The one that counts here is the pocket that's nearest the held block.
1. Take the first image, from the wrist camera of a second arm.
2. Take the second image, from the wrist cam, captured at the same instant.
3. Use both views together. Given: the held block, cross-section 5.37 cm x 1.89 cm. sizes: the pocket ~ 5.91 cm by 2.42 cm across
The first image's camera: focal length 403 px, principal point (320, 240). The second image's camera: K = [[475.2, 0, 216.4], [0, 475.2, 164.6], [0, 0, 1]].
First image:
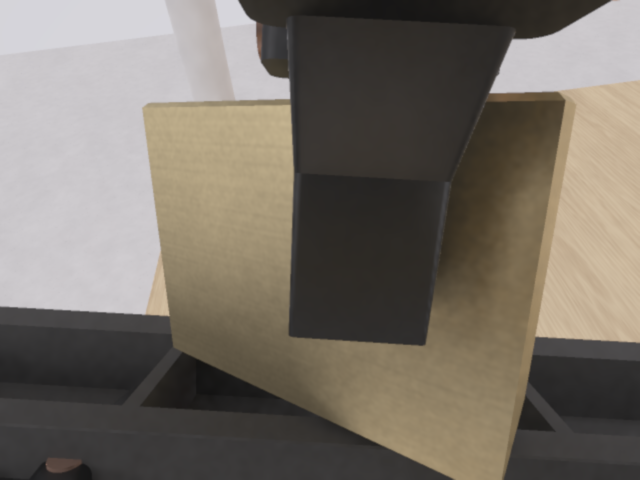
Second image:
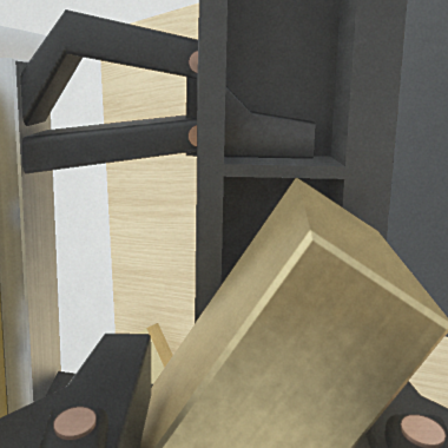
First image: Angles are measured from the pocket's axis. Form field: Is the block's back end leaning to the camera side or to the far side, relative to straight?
The back end leans 6.9° to the camera side.

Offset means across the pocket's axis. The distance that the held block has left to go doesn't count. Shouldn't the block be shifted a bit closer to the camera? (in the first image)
No

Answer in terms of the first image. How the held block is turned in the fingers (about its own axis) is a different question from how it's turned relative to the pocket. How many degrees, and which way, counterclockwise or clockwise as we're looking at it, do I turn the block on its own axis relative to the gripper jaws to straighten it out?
31.8 degrees counterclockwise

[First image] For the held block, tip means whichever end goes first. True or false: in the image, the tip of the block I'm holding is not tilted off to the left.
True

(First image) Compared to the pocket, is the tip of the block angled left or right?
Right.

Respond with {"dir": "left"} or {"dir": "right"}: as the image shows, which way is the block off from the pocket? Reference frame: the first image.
{"dir": "left"}

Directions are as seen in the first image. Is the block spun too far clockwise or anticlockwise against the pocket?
clockwise
